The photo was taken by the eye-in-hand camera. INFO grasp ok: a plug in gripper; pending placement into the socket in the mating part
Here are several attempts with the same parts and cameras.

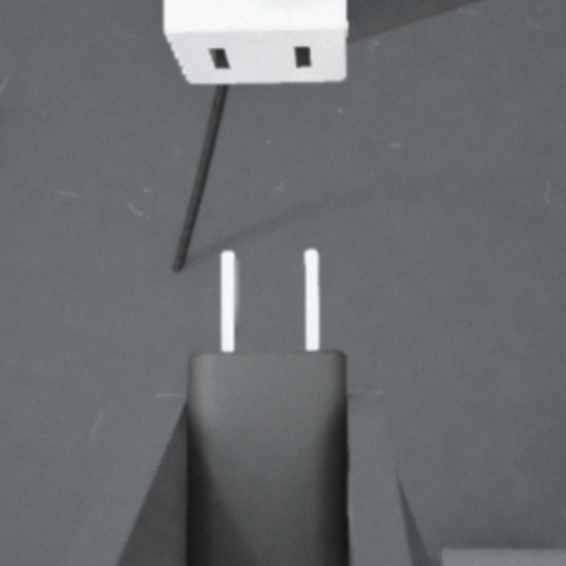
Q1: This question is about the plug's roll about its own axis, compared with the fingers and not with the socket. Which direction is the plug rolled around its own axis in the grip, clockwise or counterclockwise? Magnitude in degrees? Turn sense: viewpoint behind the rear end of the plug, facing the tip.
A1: 0°
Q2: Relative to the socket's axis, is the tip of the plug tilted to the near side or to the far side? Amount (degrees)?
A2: 0°
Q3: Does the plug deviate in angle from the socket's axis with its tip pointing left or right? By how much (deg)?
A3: 0°
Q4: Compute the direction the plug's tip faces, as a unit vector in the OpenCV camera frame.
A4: [-0.01, -0.99, 0.12]
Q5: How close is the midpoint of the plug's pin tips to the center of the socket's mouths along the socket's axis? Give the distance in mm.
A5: 29.3 mm

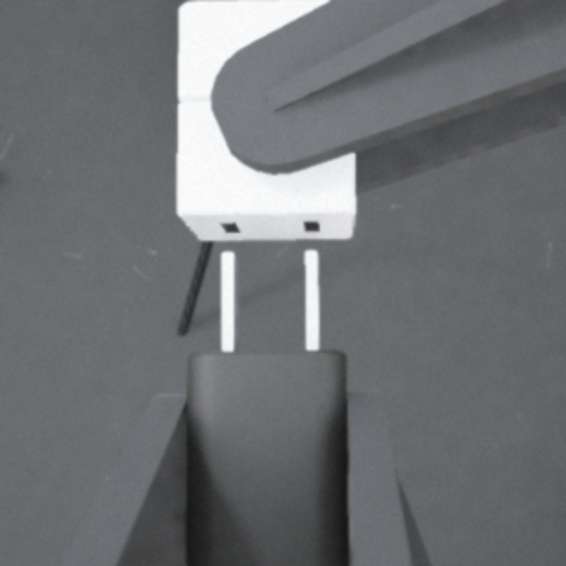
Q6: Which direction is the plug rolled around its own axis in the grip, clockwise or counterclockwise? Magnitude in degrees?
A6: 0°
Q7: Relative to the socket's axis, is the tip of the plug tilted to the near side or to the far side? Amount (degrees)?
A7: 0°
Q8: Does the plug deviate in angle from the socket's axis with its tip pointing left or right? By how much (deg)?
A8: 0°
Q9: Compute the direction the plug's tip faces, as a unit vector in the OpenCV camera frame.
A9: [-0.01, -0.99, 0.12]
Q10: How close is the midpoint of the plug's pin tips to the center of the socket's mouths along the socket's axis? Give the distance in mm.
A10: 4.3 mm

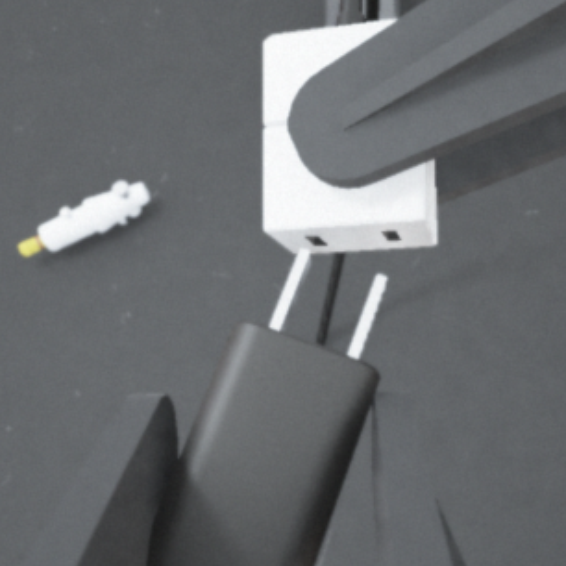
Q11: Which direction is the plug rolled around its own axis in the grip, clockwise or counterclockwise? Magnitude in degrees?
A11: Clockwise, 1°
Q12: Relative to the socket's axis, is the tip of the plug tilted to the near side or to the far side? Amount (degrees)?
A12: Far side, 8°
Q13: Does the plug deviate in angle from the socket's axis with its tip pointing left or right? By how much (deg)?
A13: Right, 20°
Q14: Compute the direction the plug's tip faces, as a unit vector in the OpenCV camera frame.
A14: [0.34, -0.91, 0.24]
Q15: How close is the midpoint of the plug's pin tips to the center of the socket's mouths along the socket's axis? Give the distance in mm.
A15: 5.5 mm

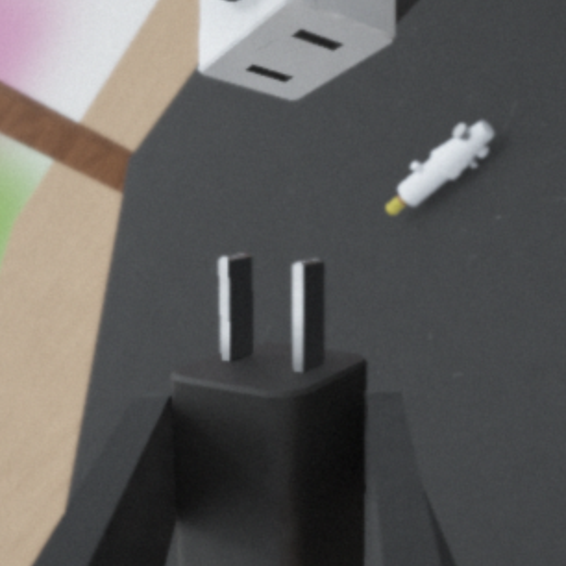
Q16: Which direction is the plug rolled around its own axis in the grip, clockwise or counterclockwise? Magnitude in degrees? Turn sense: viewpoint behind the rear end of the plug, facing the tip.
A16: Counterclockwise, 29°
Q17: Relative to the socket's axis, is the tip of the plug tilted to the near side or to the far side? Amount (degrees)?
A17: Near side, 18°
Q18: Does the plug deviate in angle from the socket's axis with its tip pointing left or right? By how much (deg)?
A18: Left, 1°
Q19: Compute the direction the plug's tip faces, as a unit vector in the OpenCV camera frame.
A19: [0.00, -0.98, -0.19]
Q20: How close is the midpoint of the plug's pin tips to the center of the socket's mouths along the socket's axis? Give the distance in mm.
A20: 28.6 mm

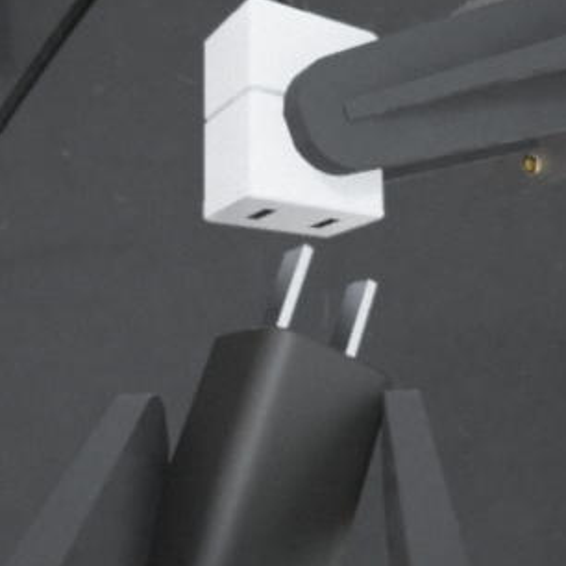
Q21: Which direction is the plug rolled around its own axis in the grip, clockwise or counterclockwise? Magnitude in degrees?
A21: Clockwise, 34°
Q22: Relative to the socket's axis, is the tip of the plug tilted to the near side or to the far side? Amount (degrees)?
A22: Far side, 10°
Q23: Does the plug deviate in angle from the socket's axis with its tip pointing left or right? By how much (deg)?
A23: Right, 18°
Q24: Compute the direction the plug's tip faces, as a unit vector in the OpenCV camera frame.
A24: [0.29, -0.91, 0.28]
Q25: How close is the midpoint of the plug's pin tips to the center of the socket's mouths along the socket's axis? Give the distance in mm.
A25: 9.5 mm

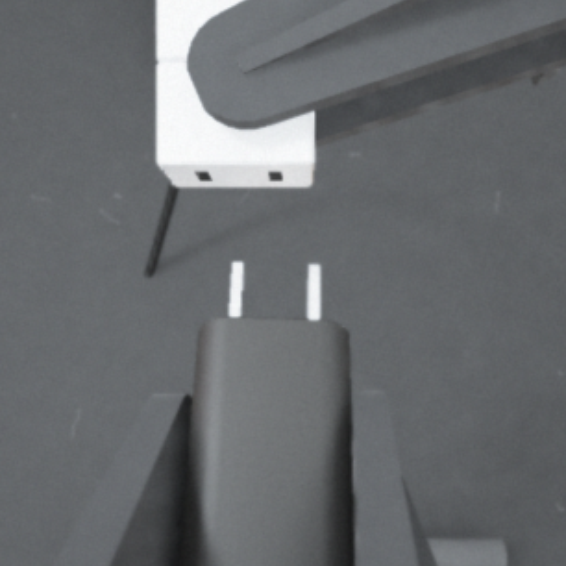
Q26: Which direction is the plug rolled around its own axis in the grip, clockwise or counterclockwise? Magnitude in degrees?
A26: Clockwise, 6°
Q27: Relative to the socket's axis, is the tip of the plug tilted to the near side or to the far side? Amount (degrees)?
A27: Far side, 27°
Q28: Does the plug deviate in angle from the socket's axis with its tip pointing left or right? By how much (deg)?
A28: Right, 2°
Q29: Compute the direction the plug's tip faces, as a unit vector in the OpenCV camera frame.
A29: [-0.01, -0.87, 0.50]
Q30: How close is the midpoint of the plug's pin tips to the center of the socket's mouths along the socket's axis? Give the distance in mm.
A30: 17.7 mm

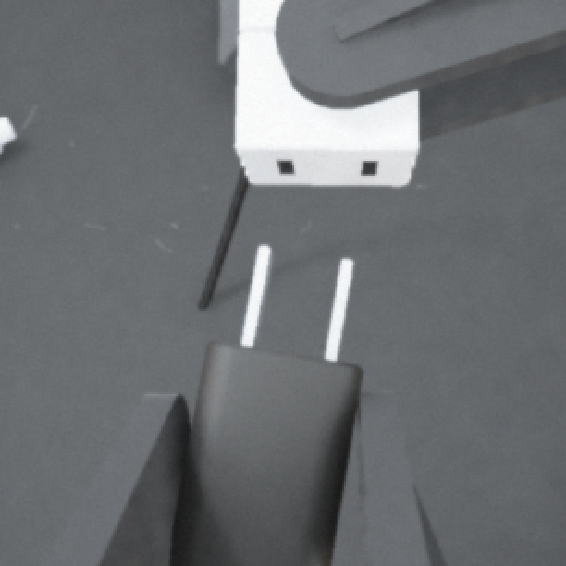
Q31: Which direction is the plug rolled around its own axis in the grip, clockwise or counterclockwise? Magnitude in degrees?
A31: 0°
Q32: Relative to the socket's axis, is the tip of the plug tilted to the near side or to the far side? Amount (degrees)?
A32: Near side, 1°
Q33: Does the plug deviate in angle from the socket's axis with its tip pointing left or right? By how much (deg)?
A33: Right, 9°
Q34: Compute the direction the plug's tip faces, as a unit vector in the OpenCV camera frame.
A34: [0.17, -0.98, 0.11]
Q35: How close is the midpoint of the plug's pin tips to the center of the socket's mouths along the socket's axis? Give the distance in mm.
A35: 12.9 mm

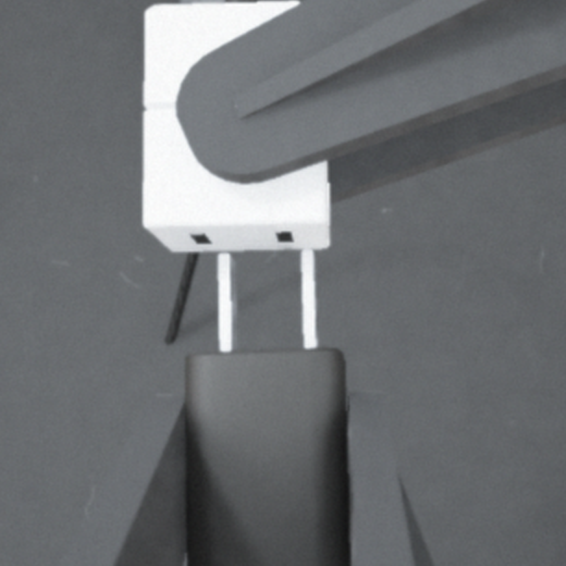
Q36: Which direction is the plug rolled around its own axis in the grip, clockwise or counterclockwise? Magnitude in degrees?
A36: Counterclockwise, 2°
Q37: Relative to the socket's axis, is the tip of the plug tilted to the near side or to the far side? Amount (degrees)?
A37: Far side, 1°
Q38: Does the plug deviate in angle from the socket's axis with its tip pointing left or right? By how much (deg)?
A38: Left, 1°
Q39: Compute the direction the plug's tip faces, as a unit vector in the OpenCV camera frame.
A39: [-0.03, -0.99, 0.13]
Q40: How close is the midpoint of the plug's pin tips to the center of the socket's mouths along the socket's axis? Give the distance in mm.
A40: 1.7 mm
